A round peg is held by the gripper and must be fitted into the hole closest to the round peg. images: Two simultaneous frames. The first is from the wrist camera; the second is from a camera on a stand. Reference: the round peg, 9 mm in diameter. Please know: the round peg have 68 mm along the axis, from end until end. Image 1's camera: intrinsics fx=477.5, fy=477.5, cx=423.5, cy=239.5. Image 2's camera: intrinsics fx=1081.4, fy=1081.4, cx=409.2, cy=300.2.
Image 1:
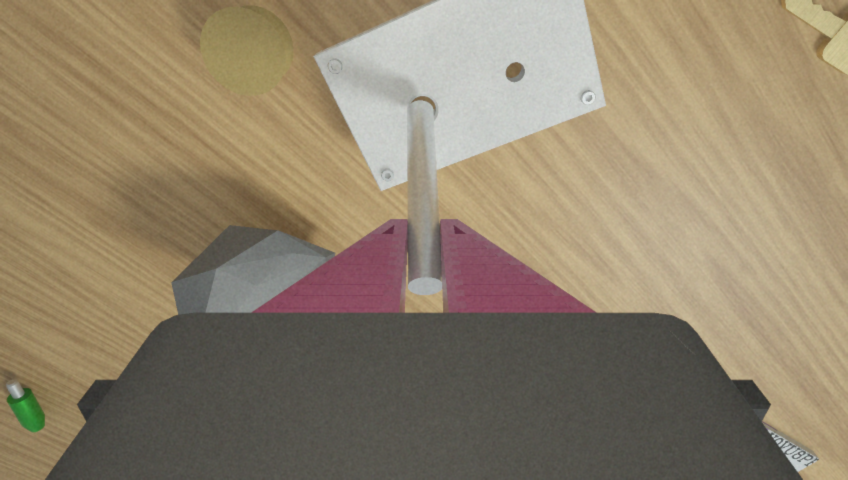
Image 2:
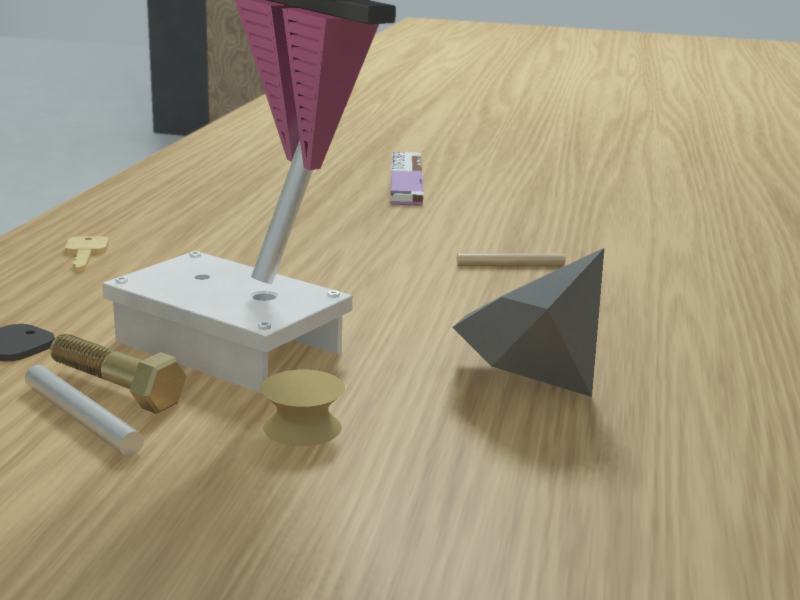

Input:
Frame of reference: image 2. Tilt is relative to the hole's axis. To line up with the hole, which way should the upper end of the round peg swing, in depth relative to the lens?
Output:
Toward the lens

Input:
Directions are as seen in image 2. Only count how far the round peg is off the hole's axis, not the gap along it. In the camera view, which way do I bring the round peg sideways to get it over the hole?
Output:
To the right

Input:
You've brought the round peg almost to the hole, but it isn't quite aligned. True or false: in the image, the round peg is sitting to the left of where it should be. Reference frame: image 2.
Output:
True

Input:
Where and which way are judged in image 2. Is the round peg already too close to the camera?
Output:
Yes

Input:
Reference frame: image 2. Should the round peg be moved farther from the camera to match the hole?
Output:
Yes

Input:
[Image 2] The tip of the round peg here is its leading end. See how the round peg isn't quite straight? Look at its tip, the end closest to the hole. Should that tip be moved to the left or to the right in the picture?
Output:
Right

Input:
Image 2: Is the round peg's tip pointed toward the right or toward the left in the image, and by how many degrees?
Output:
Toward the left, 20°

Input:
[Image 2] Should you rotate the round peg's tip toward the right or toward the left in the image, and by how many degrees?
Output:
Toward the right, 20°
